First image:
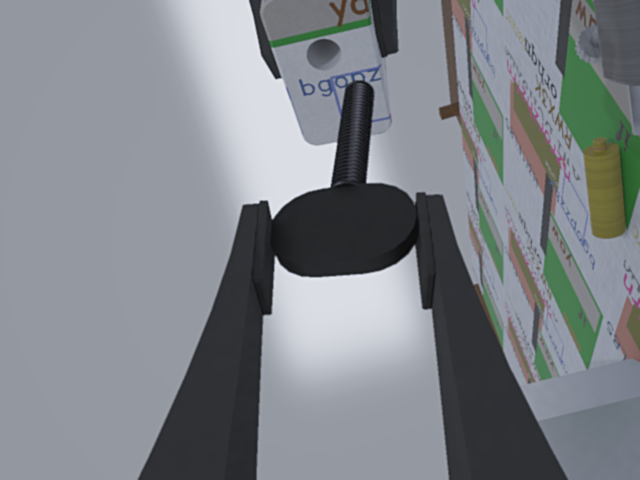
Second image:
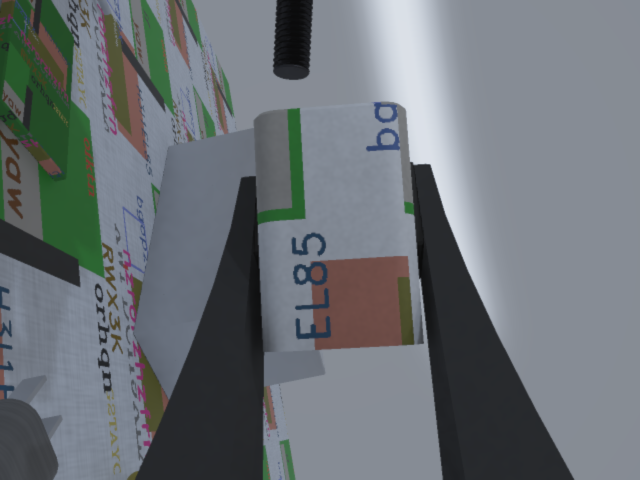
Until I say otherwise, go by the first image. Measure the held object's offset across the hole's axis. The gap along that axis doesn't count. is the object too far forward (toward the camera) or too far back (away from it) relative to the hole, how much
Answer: too far back, 1 mm
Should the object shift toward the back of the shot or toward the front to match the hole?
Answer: Toward the front
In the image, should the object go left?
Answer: Yes
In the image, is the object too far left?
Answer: No
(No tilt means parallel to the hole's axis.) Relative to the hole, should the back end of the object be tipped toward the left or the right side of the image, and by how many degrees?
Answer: Toward the right side, 6 degrees
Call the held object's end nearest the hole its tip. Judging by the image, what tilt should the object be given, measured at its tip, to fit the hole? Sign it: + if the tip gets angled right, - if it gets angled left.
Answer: -6°
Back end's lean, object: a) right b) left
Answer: b
